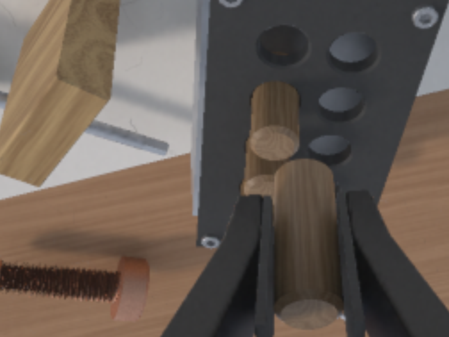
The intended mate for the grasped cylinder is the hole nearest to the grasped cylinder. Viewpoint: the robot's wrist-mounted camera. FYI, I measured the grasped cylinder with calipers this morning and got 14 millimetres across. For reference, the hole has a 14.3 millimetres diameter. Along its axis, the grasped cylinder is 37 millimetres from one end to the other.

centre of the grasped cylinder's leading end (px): (303, 174)
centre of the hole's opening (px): (283, 47)
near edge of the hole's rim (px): (283, 26)
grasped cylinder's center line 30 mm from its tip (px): (308, 285)
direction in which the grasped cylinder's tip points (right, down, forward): [-0.02, -0.66, 0.75]
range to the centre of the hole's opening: 18.1 cm
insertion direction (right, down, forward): [-0.01, -0.67, 0.74]
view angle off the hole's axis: 36.8°
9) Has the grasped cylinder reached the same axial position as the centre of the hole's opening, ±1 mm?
no
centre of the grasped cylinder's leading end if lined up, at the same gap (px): (283, 160)
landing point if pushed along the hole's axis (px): (300, 61)
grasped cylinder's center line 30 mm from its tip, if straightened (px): (306, 285)
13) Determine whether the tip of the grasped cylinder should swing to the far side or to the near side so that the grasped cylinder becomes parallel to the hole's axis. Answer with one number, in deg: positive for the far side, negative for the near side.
-0.3
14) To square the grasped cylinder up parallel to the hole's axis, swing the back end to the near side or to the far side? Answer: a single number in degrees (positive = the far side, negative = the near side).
0.3
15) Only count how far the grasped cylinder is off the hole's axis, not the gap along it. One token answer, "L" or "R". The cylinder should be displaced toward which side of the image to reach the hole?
L
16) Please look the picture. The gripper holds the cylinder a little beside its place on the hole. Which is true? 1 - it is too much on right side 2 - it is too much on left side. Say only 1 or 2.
1
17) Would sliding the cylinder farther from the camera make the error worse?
Yes
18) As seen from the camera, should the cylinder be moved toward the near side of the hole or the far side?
near
